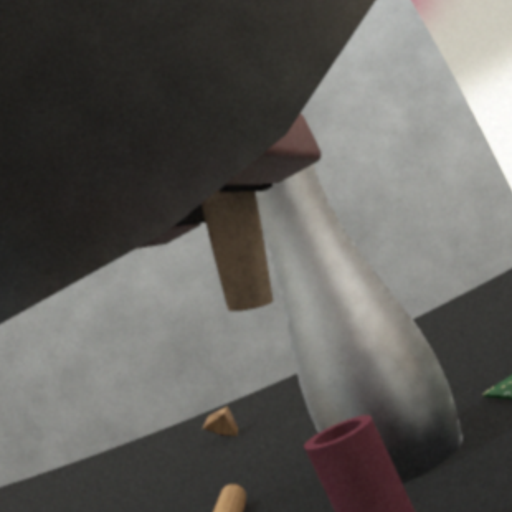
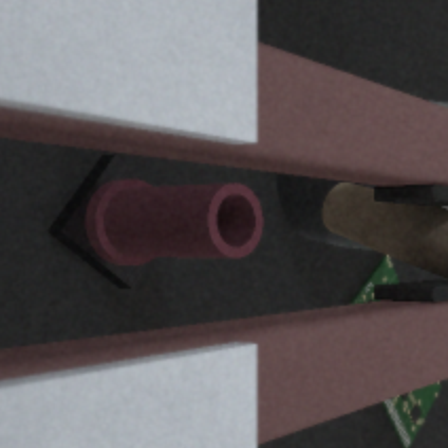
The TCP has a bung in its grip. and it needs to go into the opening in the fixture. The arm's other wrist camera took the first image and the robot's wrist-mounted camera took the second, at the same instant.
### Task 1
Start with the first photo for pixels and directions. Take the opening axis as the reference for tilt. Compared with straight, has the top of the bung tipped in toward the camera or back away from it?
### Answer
It has tipped 11 degrees in toward the camera.
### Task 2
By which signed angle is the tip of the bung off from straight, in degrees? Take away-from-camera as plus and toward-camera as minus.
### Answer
+11°
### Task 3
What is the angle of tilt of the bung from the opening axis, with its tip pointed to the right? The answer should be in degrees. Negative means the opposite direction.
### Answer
-13
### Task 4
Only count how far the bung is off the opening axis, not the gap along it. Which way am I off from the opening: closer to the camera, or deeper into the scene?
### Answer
Closer to the camera.
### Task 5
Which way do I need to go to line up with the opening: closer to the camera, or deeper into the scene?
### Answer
Deeper into the scene.
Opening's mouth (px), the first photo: (337, 432)
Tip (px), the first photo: (250, 305)
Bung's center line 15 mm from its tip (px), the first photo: (236, 236)
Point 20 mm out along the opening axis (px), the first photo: (301, 354)
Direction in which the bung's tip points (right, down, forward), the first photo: [0.20, 0.98, -0.02]
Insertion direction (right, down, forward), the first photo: [0.41, 0.89, -0.18]
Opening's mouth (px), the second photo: (236, 220)
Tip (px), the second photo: (340, 207)
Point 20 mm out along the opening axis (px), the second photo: (309, 219)
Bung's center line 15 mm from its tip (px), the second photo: (401, 228)
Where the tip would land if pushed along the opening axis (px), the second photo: (205, 210)
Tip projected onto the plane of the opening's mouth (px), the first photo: (317, 449)
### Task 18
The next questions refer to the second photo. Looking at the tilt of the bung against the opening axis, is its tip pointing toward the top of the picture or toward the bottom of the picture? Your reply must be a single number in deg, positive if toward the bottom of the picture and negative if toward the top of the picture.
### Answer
-16
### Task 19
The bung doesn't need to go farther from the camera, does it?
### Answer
Yes, it does.
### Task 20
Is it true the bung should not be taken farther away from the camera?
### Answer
No
